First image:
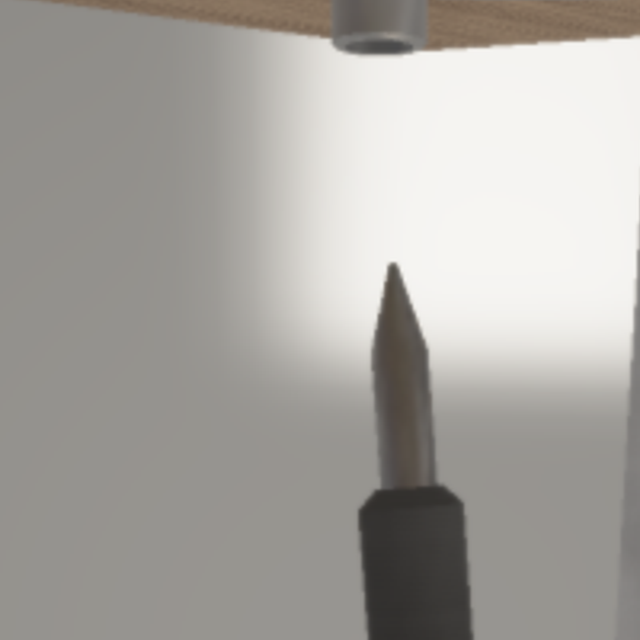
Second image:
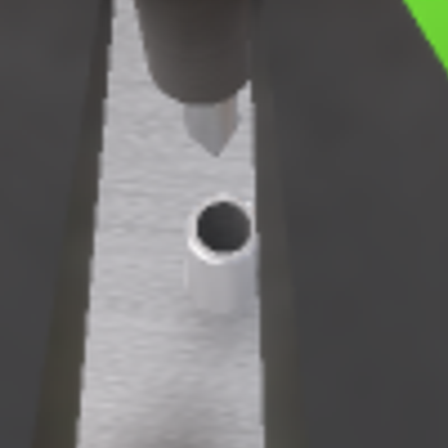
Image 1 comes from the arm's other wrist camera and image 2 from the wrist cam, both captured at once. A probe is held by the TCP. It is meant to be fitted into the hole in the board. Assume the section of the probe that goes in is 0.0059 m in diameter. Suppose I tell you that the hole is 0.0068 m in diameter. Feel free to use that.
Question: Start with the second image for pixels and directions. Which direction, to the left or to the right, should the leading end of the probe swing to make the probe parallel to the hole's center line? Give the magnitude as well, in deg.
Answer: left, 5°
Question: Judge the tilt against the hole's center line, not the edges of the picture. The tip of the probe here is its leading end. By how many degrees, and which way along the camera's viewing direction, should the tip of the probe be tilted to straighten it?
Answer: 3° toward the camera
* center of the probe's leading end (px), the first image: (392, 262)
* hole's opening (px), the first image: (379, 47)
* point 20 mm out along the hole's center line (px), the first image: (378, 257)
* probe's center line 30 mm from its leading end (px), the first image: (414, 557)
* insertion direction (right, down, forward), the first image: [0.00, -0.98, -0.20]
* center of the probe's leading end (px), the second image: (216, 152)
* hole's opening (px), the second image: (223, 227)
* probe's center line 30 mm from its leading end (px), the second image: (198, 30)
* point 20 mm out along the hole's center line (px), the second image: (229, 155)
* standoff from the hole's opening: 20.5 mm
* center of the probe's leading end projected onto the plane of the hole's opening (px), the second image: (211, 226)
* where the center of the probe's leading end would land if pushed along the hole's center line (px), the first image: (394, 47)
